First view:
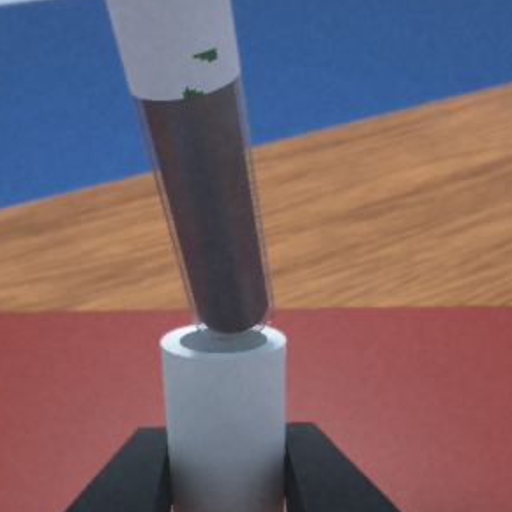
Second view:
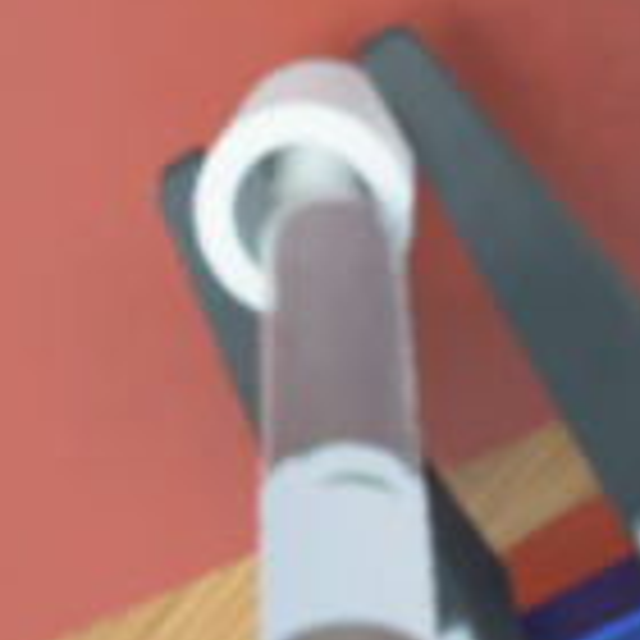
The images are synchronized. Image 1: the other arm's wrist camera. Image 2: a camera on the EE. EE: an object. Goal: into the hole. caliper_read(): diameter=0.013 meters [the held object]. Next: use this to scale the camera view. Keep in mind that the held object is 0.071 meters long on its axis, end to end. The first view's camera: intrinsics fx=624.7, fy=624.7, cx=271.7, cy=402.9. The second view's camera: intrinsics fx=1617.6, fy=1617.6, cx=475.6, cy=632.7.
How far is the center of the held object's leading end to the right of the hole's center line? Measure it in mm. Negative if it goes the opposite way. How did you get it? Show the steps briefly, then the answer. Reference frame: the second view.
Tip at [332, 238], hole at [304, 216]
Gap along the axis ≈ 4.3 mm
Pushed straight in, it lands at [334, 228]
Its miss has a component of 29.6 px to the right
Scale that way ≈ 10.36 px/mm
Offset = 29.6 / 10.36 = 2.9 mm
So: +2.9
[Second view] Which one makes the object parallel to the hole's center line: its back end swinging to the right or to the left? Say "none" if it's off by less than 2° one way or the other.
left
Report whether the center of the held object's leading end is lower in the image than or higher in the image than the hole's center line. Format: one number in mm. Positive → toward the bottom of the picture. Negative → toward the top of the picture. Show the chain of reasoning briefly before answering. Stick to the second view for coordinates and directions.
Tip at [332, 238], hole at [304, 216]
Gap along the axis ≈ 4.3 mm
Pushed straight in, it lands at [334, 228]
Its miss has a component of 12.2 px toward the bottom of the picture
Scale that way ≈ 10.43 px/mm
Offset = 12.2 / 10.43 = 1.2 mm
So: +1.2
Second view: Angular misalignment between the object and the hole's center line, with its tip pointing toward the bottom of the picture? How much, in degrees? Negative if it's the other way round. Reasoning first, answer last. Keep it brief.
Tip at [332, 238]
30 mm back along its center line: [341, 459]
If it were straight, that would be at [314, 326]
The difference has a component of 143.2 px toward the bottom of the picture
At about 11.97 px/mm, that's 143.2 / 11.97 = 12.0 mm
Its back end leans asin(12.0 / 30) = 24° that way, so its tip points toward the top of the picture
So: -24
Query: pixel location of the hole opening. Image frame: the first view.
[223, 339]
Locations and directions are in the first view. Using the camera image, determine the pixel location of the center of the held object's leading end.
[235, 317]
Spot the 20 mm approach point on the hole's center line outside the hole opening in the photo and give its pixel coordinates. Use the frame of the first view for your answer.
[219, 212]
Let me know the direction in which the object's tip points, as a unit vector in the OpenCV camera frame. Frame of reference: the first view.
[0.12, 0.69, 0.71]
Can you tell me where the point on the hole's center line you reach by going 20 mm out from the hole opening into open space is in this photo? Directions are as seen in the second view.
[289, 266]
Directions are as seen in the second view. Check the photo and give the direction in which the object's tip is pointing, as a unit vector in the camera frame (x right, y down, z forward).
[-0.08, -0.76, 0.64]
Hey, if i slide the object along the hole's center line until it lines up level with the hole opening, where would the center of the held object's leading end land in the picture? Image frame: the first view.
[235, 343]
